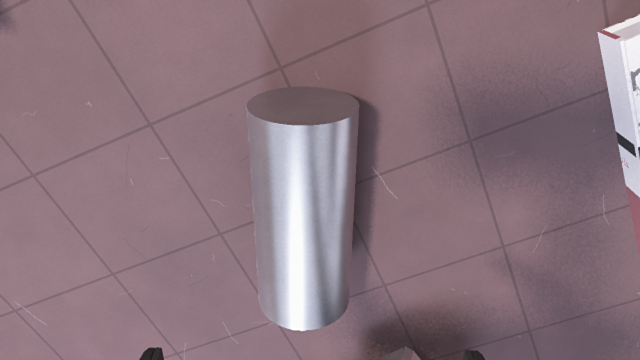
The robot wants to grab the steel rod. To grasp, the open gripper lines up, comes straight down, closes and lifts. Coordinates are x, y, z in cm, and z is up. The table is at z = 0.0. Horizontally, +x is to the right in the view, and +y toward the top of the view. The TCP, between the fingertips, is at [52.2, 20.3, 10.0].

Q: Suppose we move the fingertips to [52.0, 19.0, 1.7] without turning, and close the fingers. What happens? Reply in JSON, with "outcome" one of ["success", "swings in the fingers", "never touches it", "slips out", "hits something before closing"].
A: {"outcome": "success"}

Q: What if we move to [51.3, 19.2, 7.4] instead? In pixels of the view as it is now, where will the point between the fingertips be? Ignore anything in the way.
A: [280, 310]

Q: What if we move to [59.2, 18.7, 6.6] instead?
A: [547, 304]

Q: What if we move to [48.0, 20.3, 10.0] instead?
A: [121, 354]
